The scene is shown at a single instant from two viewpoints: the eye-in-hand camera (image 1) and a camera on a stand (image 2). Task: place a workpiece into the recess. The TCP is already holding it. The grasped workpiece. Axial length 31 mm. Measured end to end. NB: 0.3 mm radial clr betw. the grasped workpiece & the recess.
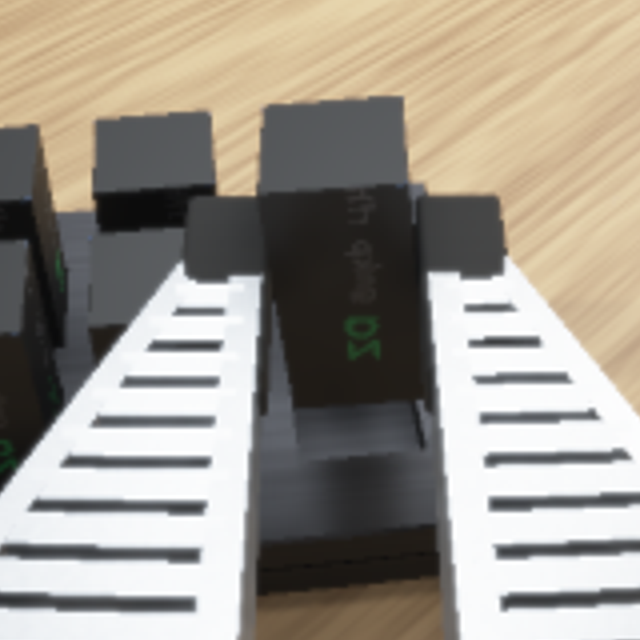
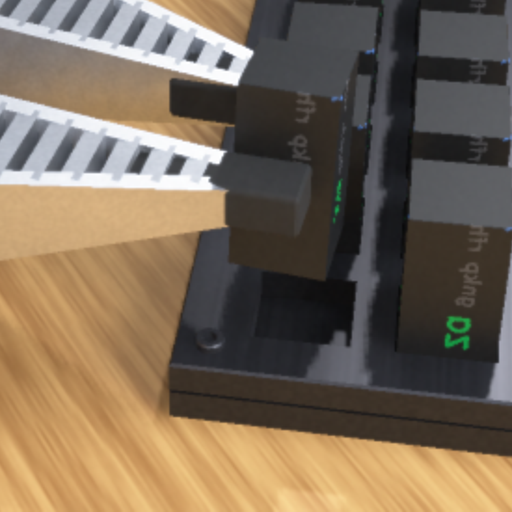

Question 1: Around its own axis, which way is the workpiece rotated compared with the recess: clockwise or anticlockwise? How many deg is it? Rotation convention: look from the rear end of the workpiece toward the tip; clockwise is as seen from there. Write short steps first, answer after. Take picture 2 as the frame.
Across its tip, its midline runs from (239, 236) to (334, 253)
Matched to the recess, that would run from (238, 239) to (334, 250)
So it's rolled about 7° clockwise
Final answer: 7° clockwise
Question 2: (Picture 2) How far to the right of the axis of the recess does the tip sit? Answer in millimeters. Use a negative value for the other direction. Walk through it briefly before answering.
Tip at (286, 244), recess at (304, 308)
Gap along the axis ≈ 12.4 mm
Pushed straight in, it lands at (284, 306)
Its miss has a component of 20.1 px to the left
Scale that way ≈ 6.42 px/mm
Offset = 20.1 / 6.42 = 3.1 mm
Final answer: -3.1
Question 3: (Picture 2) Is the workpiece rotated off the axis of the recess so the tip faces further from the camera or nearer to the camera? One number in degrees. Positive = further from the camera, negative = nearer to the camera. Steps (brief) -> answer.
If it were straight, the workpiece would be seen about 50° from end-on
It's seen about 55° from end-on
Its rear end leans 55 - 50 = 5° further from the camera, so its tip points nearer to the camera
Final answer: -5
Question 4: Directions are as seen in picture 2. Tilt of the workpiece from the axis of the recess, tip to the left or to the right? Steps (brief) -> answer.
Tip at (286, 244)
30 mm back along its center line: (298, 72)
If it were straight, that would be at (291, 81)
The difference has a component of 6.9 px to the right
At about 7.08 px/mm, that's 6.9 / 7.08 = 1.0 mm
Its rear end leans asin(1.0 / 30) = 2° that way, so its tip points to the left
Final answer: left
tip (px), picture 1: (358, 357)
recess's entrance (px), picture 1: (355, 407)
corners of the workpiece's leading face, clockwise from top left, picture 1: (296, 317), (419, 308), (425, 400), (293, 409)
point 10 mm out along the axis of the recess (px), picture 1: (355, 352)
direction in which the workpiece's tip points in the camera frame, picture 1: [0.09, 0.78, 0.62]
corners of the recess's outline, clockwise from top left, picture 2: (261, 271), (357, 281), (350, 347), (250, 336)
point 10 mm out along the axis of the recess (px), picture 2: (306, 259)
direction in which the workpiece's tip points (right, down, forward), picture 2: [0.00, 0.87, 0.49]
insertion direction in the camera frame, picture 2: [0.04, 0.84, 0.55]
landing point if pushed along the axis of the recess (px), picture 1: (358, 426)
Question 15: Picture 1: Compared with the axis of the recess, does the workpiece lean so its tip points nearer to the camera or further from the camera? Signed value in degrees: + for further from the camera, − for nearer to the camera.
-1
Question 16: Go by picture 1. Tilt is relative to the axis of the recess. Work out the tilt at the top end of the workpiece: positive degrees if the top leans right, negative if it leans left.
-5°
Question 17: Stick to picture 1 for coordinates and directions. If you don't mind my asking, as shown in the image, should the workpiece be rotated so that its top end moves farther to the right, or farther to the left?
Its top end should move 5° farther to the right.
